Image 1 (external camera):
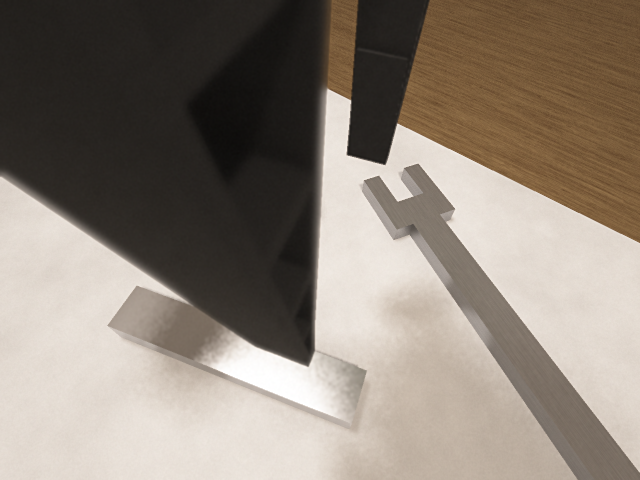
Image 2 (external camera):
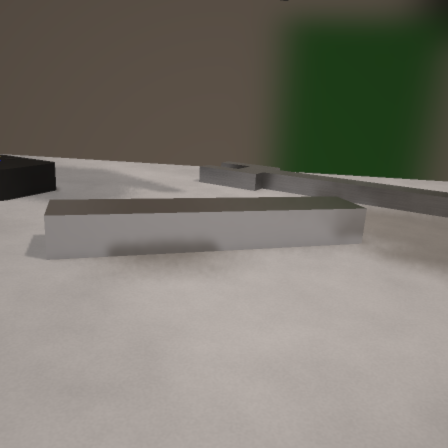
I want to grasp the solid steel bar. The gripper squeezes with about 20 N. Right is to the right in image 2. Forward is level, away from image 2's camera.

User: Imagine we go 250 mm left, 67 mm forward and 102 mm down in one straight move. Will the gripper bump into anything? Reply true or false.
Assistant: false
